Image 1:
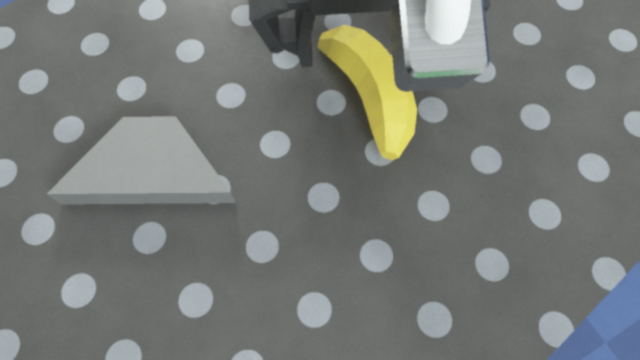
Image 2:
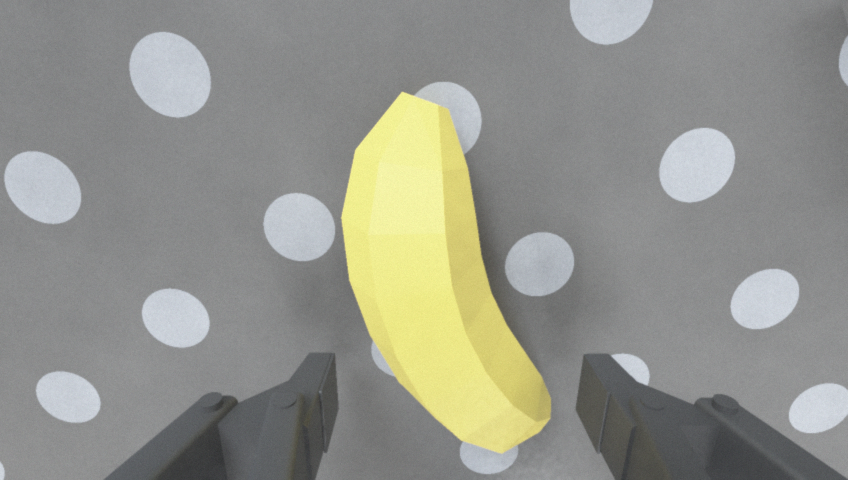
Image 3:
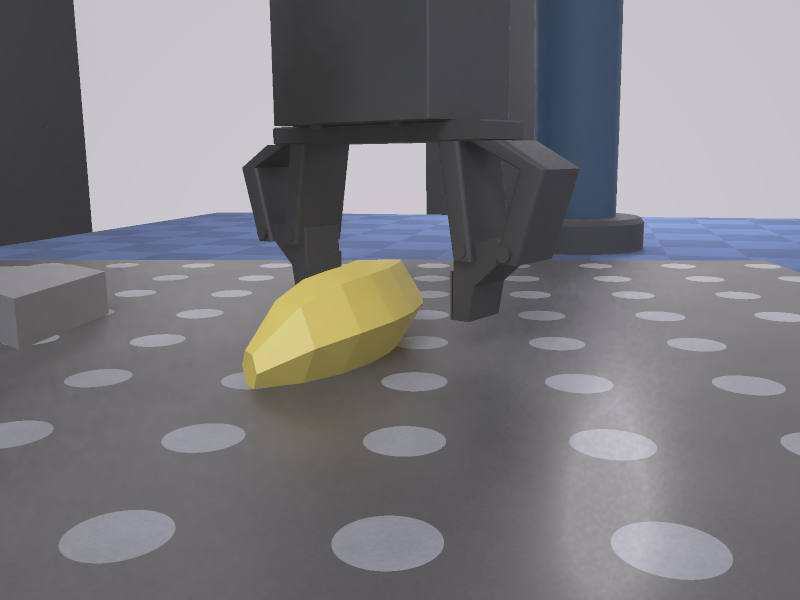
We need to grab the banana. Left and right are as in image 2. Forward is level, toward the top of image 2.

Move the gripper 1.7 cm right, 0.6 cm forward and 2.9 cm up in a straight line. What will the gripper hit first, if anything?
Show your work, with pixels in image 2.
Path of the gripper's tip: [458, 381] to [563, 451]
Height above the table: 1.1 cm to 4.1 cm
Nothing is in the way.
Answer: Nothing
